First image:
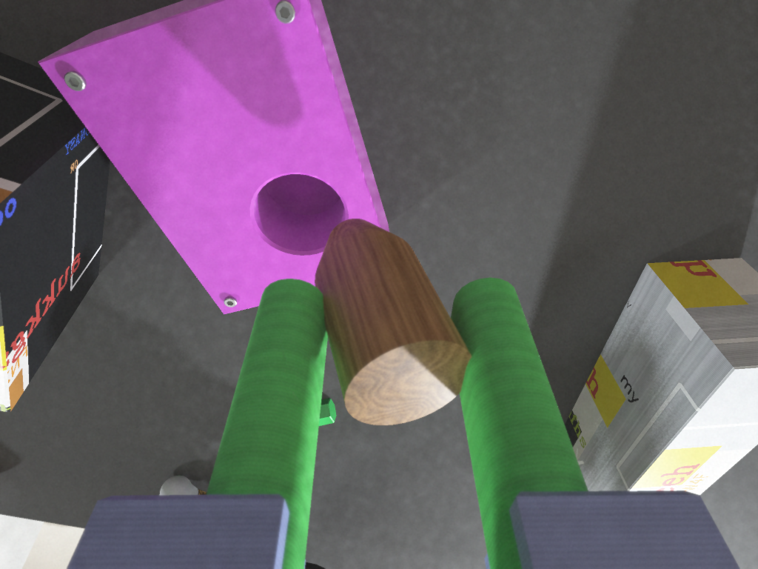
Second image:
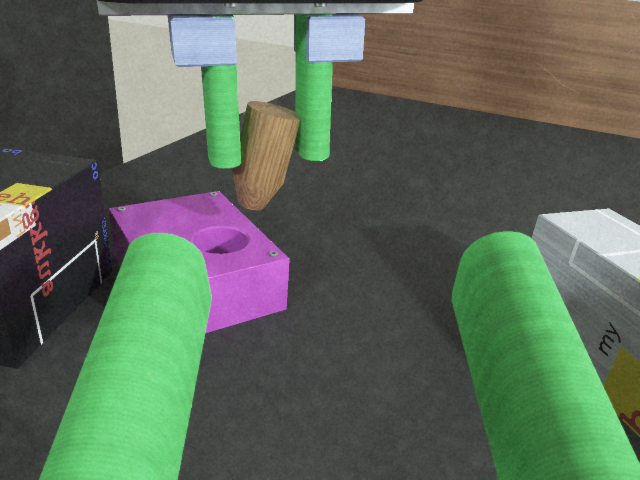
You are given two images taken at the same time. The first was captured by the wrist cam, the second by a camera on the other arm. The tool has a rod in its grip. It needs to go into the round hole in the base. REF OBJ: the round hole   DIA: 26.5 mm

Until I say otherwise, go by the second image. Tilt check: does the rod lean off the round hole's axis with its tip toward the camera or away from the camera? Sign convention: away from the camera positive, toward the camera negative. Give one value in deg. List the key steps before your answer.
If it were straight, the rod would be seen about 65° from end-on
It's seen about 67° from end-on
Its tail end leans 67 - 65 = 2° away from the camera, so its tip points toward the camera
=> -2

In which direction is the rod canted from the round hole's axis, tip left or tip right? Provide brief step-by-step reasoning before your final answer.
Tip at (251, 204)
30 mm back along its center line: (265, 146)
If it were straight, that would be at (252, 144)
The difference has a component of 13.6 px right
At about 2.19 px/mm, that's 13.6 / 2.19 = 6.2 mm
Its tail end leans asin(6.2 / 30) = 12° that way, so its tip points left
=> Left

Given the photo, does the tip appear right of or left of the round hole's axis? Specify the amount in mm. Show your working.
Tip at (251, 204), round hole at (220, 239)
Gap along the axis ≈ 16.2 mm
Pushed straight in, it lands at (250, 233)
Its miss has a component of 29.7 px right
Scale that way ≈ 2.06 px/mm
Offset = 29.7 / 2.06 = 14.4 mm
=> Right, 14.4 mm

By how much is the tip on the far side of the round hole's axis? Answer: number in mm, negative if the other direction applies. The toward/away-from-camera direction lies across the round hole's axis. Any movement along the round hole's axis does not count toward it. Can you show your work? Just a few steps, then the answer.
The second image: tip at (251, 204), round hole at (220, 239)
The first image: tip at (352, 239), round hole at (300, 217)
Let g be the gap along the axis, d the offset away from the second image's camera, and s the offset to the right in the second image
s ≈ 14.4 mm
In the second image it looks 16.6 mm out along the axis: 0.88 g + 0.48 d - 0.02 s = 16.6
In the first image it looks 3.5 mm out along the axis: 0.55 g - 0.83 d - 0.05 s = 3.5
Solving: g = 16.1 mm, d = 5.6 mm
=> 5.6

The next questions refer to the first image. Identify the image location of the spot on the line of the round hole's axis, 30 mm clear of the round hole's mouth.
(291, 285)

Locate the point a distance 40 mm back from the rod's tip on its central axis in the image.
(399, 357)

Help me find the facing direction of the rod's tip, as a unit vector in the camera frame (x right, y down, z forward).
[-0.27, -0.65, 0.71]

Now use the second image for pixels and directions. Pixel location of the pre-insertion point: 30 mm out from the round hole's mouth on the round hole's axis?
(220, 181)

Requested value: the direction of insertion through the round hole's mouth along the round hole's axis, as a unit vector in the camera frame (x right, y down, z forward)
[-0.08, 0.88, 0.48]

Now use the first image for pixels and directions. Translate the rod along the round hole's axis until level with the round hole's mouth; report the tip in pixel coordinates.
(351, 206)
